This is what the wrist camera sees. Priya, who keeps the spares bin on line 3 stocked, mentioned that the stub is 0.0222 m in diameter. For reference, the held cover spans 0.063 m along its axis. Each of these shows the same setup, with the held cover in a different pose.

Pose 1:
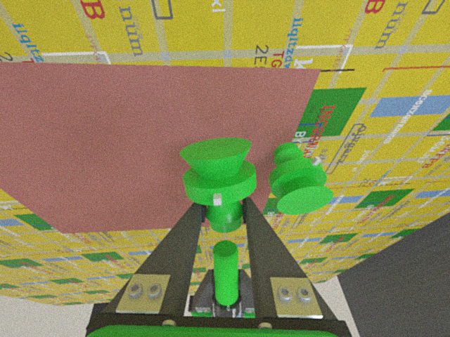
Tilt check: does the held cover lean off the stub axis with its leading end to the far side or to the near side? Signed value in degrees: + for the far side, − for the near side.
-1
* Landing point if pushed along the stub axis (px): (226, 249)
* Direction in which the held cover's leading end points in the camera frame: [0.12, 0.92, 0.39]

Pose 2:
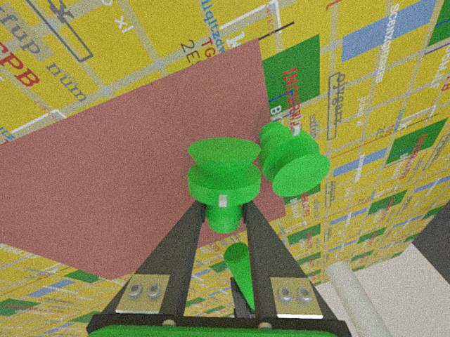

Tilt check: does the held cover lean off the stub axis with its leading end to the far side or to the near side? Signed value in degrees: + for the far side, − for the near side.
10
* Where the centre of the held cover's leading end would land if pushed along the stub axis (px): (236, 245)
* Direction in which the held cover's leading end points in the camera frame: [0.00, 0.91, 0.41]

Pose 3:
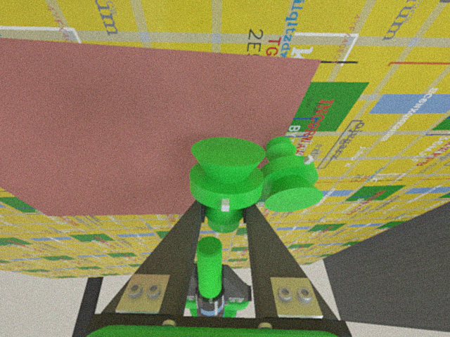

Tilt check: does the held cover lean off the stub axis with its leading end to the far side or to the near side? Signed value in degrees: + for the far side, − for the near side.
-2
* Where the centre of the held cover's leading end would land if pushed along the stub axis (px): (222, 241)
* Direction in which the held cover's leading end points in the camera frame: [-0.06, 0.88, 0.47]
